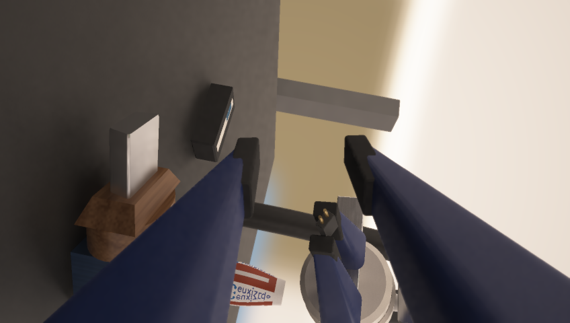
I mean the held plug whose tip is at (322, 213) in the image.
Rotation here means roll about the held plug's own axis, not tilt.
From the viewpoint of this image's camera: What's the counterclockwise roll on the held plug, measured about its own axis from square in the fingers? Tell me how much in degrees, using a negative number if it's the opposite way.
-30.0

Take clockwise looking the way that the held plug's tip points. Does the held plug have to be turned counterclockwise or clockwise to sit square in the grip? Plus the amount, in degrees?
clockwise, 30.0°
